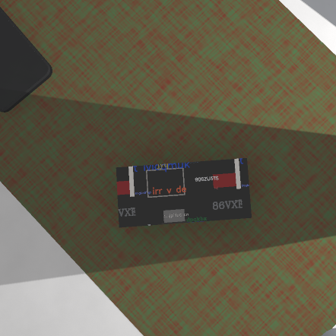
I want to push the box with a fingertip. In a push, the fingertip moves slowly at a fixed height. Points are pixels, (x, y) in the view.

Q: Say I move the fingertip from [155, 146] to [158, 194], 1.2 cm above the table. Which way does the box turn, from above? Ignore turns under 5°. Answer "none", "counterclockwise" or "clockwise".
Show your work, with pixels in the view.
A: In the view, it goes mostly down.
The center of mass is at [184, 192].
The push's line passes left of the center of mass.
Pushing down, left of the center of mass, turns it counterclockwise.
Answer: counterclockwise
